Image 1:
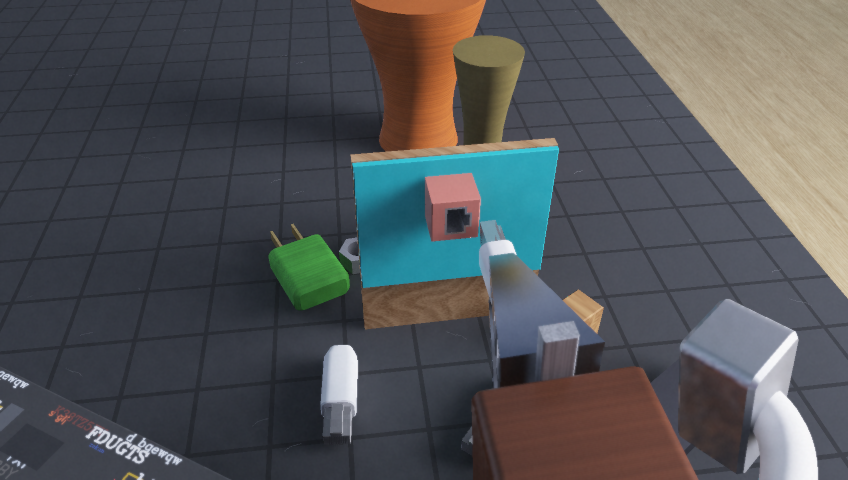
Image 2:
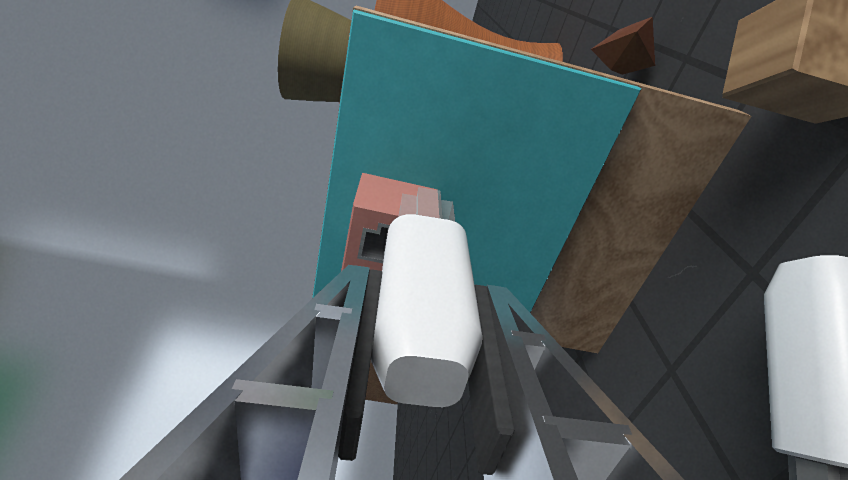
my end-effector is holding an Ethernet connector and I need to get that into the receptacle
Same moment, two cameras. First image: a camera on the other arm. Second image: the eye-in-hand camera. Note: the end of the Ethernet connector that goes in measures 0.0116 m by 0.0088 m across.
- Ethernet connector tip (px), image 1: x=487, y=231
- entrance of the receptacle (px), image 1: x=455, y=220
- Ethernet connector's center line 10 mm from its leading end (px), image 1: x=492, y=246
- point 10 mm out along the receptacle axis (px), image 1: x=460, y=236
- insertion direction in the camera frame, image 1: [-0.15, -0.64, 0.75]
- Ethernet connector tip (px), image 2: x=425, y=209
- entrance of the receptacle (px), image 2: x=388, y=248
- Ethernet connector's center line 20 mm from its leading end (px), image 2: x=425, y=259
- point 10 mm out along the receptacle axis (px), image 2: x=385, y=273
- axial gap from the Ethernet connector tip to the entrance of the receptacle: 1.5 mm
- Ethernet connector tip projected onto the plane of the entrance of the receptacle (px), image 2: x=425, y=206
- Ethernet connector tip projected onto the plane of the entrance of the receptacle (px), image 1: x=486, y=228
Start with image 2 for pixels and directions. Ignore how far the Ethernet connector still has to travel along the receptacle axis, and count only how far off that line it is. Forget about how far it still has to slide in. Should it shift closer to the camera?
No
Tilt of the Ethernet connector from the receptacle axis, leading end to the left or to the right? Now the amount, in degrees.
0 degrees
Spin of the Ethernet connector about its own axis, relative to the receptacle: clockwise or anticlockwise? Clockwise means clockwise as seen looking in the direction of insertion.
anticlockwise
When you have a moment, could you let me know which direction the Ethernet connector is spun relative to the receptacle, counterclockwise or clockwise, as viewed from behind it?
Counterclockwise
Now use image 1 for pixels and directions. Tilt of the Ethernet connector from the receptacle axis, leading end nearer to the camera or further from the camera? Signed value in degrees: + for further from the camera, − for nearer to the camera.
0
